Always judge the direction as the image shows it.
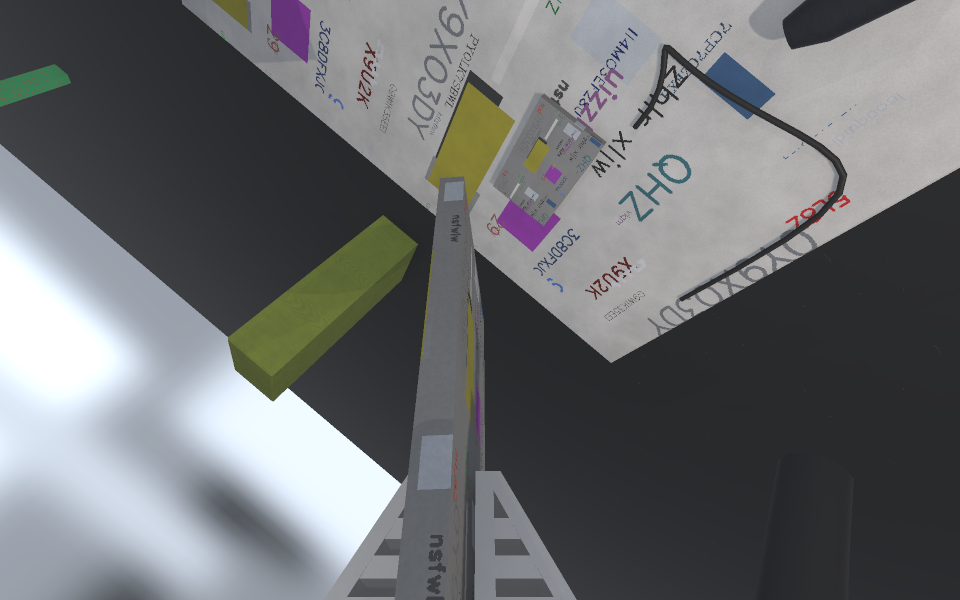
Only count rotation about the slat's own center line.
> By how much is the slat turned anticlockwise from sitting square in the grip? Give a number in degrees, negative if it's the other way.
5.5
